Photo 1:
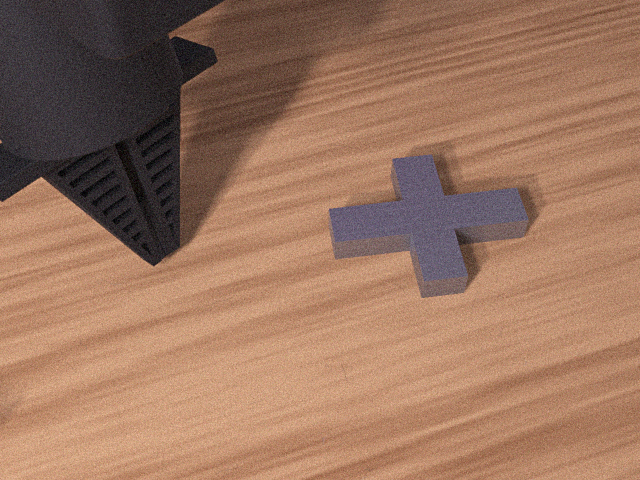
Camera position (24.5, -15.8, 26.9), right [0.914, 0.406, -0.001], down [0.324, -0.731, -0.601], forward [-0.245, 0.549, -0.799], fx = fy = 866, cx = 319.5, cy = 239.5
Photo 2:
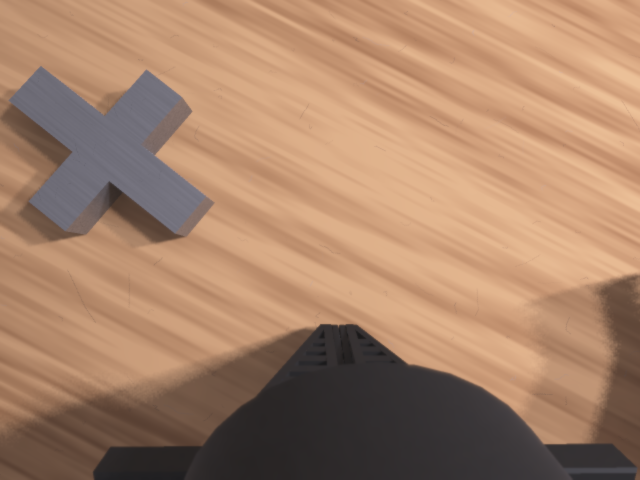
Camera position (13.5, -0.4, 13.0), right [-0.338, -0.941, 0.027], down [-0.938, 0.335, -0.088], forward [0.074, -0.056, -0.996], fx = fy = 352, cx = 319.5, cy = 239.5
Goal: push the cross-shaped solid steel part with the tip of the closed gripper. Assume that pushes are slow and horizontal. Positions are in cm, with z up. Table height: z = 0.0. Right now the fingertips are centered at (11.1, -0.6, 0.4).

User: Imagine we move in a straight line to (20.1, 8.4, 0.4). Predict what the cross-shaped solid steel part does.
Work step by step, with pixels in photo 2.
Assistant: The push goes from (338, 333) to (15, 182).
In photo 2, it goes mostly left.
The center of mass is at (115, 153).
The push's line passes below the center of mass.
Pushing left, below the center of mass, turns it clockwise.
Answer: It slides, and turns clockwise by about 45° (seen from above).

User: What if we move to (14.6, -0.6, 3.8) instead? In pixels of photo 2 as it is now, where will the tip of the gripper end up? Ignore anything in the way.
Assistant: (303, 231)

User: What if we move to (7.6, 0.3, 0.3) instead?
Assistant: (347, 442)

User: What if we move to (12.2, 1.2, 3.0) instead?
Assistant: (268, 336)
